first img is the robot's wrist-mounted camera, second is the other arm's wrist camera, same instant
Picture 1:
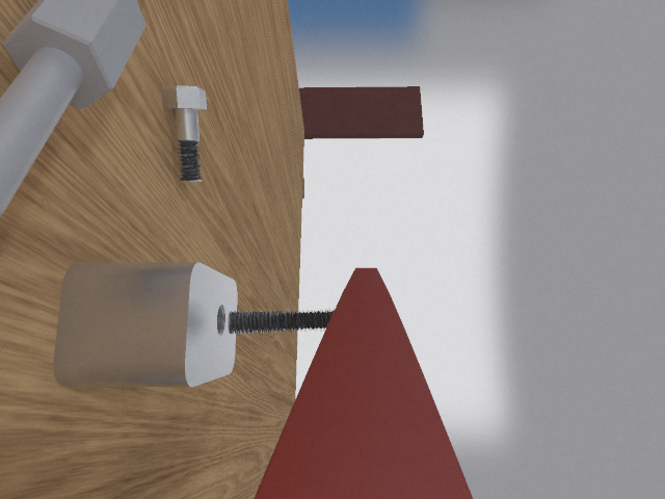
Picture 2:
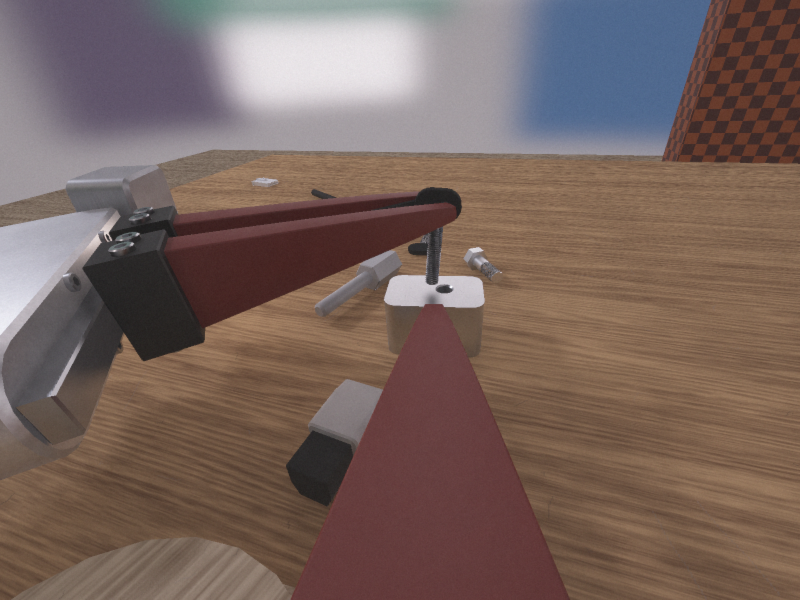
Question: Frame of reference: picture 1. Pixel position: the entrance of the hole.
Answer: [221, 320]
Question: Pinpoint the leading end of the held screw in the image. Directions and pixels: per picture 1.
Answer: [229, 322]
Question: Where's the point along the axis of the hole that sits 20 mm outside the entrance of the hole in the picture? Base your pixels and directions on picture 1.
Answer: [296, 320]
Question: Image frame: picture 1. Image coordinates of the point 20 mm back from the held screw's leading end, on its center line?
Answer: [309, 320]
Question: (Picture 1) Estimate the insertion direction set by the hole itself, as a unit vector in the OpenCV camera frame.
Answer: [-1.00, 0.00, 0.02]
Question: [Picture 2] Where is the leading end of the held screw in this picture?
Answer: [431, 282]
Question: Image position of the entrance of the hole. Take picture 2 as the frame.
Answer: [444, 288]
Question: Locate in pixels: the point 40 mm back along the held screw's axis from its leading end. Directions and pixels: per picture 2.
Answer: [439, 192]
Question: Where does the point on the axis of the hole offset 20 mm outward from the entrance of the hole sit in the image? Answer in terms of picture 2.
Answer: [444, 248]
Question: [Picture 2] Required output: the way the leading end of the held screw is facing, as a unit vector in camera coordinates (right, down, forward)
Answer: [-0.04, 0.86, 0.51]
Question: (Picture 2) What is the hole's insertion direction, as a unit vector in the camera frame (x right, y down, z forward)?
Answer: [0.04, 0.85, 0.52]
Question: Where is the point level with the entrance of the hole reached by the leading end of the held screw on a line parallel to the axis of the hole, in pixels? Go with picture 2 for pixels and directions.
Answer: [431, 289]
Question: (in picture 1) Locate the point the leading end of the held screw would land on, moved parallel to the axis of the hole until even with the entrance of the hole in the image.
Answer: [215, 322]
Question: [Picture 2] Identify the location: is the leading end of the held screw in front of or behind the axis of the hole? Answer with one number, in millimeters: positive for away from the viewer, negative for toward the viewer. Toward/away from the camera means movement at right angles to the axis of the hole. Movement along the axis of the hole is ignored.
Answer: -0.5
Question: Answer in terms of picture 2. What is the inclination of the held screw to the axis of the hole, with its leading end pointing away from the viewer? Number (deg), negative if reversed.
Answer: -1.4
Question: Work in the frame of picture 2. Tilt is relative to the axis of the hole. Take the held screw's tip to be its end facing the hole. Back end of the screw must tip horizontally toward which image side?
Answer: Left
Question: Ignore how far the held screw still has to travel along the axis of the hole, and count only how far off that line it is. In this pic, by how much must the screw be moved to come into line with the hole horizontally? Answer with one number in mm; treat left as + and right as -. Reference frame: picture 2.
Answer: -5.7 mm
